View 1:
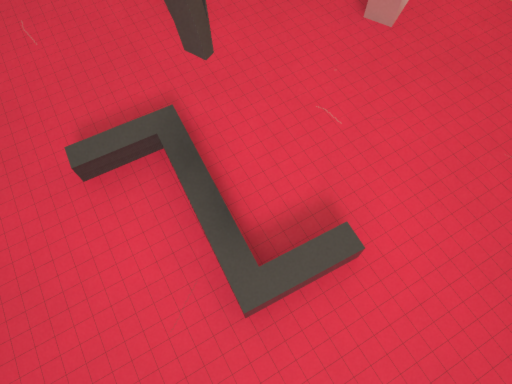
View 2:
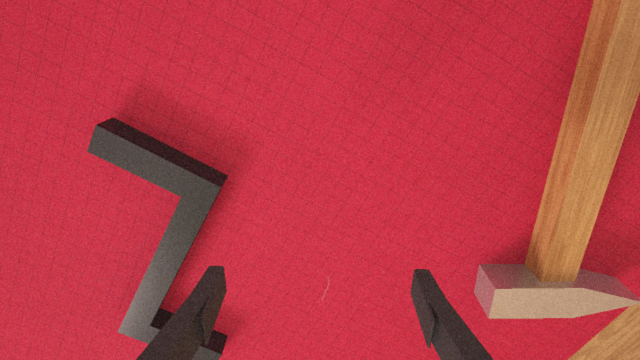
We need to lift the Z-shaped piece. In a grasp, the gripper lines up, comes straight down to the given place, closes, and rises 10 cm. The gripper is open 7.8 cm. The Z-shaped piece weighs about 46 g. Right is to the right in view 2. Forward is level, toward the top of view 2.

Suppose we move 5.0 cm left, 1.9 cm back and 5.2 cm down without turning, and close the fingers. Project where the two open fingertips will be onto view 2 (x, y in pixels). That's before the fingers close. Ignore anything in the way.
(164, 244) and (299, 247)

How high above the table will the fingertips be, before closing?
0.6 cm

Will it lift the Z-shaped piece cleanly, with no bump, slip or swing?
No.

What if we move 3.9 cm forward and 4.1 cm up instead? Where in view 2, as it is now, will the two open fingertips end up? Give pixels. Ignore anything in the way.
(171, 262) and (462, 267)

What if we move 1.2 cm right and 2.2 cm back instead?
(258, 317) and (434, 320)

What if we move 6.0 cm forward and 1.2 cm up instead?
(195, 151) and (440, 155)

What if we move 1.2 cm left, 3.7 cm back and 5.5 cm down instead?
(235, 266) and (364, 269)

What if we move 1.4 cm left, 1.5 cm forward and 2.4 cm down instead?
(205, 219) and (373, 221)
